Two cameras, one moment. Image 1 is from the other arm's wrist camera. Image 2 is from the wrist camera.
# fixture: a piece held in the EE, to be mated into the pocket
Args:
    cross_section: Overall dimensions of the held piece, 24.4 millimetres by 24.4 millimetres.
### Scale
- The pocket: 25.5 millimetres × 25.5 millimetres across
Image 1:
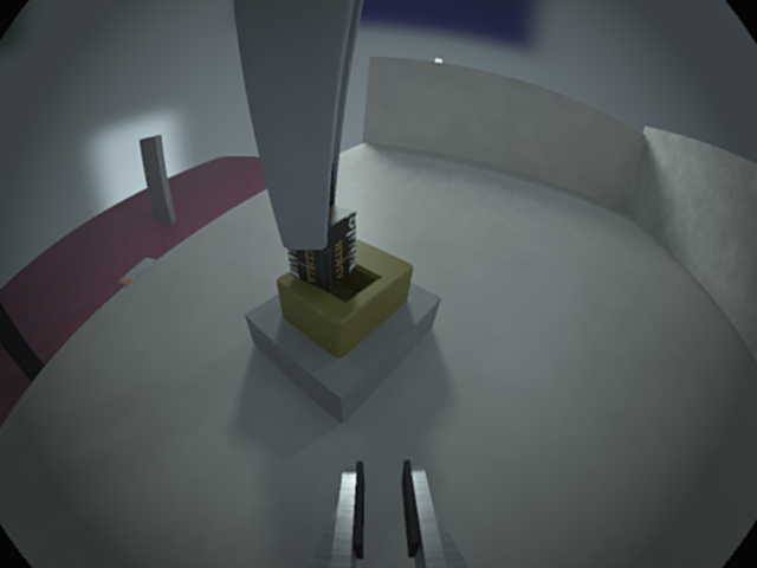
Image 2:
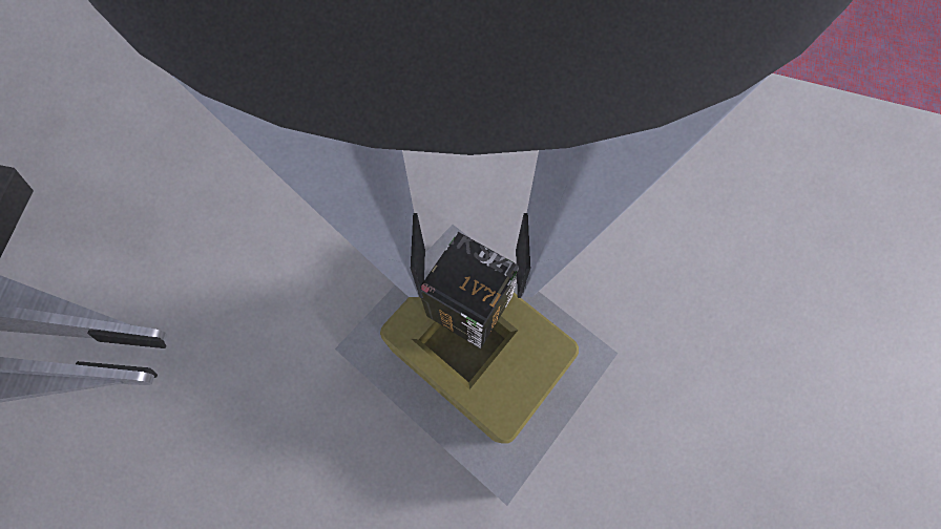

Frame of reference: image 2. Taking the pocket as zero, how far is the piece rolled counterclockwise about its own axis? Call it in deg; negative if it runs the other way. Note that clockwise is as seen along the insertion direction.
9
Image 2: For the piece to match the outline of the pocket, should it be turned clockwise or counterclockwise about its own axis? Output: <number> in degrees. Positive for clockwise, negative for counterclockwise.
9
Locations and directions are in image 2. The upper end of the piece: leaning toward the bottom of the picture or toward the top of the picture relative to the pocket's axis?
up
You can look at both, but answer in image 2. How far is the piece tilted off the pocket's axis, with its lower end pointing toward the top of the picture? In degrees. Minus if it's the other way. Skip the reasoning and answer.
-2
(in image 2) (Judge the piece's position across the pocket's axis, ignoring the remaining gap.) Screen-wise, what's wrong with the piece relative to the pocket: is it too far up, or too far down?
It's too far up on the screen.
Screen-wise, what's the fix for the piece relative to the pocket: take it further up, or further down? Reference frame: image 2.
Take it further down on the screen.
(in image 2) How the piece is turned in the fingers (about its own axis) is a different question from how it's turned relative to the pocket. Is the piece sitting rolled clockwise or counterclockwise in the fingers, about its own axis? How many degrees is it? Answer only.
clockwise, 31 degrees
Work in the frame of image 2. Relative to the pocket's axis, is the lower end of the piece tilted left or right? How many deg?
right, 1 degree
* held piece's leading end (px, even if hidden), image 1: [323, 271]
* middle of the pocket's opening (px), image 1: [343, 277]
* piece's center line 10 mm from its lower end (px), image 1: [322, 255]
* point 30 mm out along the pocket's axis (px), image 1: [345, 225]
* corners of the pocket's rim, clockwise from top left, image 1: [309, 277], [342, 258], [377, 277], [345, 299]
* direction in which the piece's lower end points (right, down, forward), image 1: [-0.05, 0.79, 0.62]
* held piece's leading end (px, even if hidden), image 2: [469, 306]
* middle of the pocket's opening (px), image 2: [464, 334]
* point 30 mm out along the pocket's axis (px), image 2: [466, 316]
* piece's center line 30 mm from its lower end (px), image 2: [469, 280]
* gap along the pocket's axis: 2 mm
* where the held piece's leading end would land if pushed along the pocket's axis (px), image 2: [469, 307]
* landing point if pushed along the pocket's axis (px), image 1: [323, 274]
